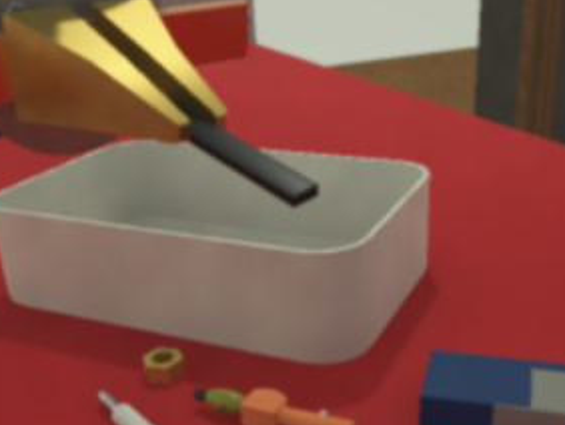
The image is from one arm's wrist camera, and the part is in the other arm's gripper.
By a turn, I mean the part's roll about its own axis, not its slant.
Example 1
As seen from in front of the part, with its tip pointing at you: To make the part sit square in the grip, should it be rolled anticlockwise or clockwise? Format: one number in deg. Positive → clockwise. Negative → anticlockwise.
10
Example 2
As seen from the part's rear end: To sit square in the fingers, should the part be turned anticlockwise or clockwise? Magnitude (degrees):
10 degrees anticlockwise
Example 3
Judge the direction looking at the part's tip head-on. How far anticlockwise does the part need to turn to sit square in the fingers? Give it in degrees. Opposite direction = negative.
-10
